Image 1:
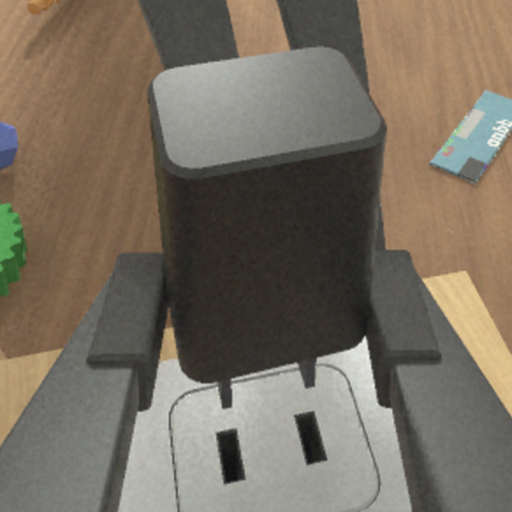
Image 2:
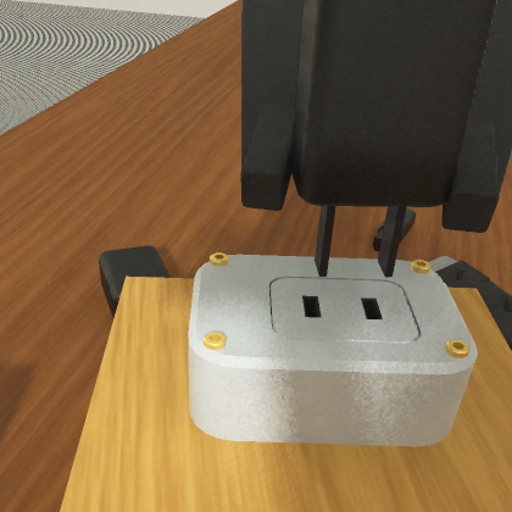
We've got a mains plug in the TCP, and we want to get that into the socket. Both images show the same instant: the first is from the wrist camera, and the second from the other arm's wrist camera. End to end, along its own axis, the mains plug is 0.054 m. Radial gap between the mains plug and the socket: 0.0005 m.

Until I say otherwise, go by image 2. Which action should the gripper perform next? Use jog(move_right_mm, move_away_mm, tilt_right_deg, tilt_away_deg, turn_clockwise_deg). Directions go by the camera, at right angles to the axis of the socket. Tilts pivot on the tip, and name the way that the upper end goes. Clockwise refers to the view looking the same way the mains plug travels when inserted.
jog(-0.9, 3.5, 1, -1, 2)
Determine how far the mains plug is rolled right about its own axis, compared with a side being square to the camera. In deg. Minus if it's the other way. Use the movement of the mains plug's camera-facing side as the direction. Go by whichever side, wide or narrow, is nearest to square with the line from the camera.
15
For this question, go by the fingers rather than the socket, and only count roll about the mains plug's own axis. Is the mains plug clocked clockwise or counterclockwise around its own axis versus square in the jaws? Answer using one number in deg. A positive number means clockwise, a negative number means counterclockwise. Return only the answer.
-14
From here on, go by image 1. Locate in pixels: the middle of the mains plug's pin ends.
[264, 380]
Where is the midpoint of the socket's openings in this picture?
[270, 446]
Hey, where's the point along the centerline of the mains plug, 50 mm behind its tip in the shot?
[263, 127]
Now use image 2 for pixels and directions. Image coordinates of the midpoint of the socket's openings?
[341, 307]
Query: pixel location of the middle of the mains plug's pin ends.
[352, 270]
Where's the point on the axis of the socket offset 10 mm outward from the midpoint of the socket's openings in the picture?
[348, 265]
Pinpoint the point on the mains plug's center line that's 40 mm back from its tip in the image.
[388, 44]
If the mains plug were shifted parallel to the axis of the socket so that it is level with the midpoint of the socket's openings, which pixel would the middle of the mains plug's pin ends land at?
[344, 317]
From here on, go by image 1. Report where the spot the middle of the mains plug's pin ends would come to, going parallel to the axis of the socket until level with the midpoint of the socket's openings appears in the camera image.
[265, 424]
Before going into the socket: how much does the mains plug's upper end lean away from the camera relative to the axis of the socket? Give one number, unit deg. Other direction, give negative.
-1
